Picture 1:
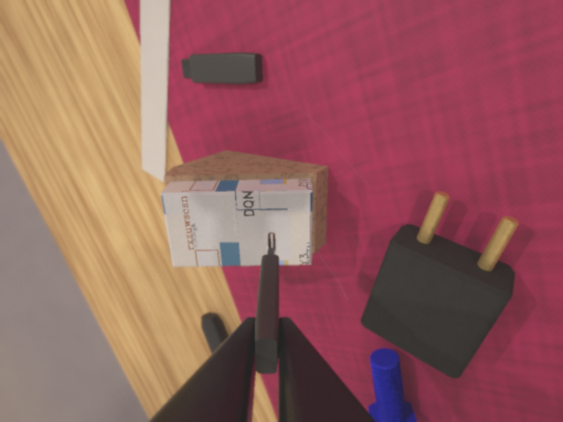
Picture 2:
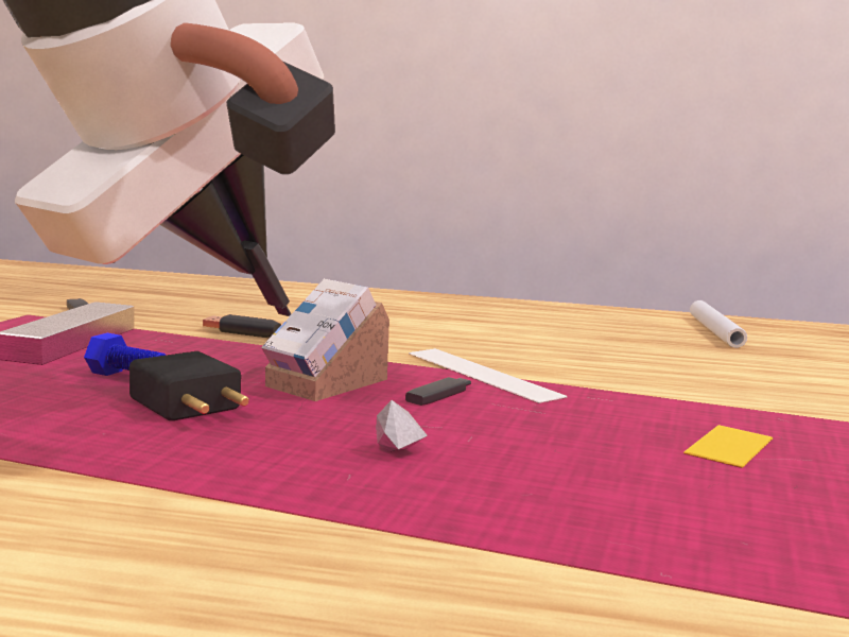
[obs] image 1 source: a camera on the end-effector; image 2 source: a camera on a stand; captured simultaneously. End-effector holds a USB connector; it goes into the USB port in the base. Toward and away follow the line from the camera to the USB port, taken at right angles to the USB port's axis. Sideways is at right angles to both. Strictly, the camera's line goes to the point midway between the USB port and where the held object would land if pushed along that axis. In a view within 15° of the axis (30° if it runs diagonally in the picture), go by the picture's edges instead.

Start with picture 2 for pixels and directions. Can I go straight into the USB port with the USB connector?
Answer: Yes. It's lined up and straight, so guide it straight in.
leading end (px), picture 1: (271, 258)
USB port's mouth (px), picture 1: (271, 242)
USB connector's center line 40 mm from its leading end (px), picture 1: (266, 348)
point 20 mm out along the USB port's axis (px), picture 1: (270, 273)
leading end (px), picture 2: (284, 314)
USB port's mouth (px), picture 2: (293, 329)
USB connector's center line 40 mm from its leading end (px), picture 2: (250, 249)
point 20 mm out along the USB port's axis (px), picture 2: (277, 299)
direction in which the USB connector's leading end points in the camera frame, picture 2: [0.30, 0.74, 0.61]
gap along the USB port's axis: 11 mm
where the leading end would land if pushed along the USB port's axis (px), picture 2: (293, 330)
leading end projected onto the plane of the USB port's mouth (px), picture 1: (272, 242)
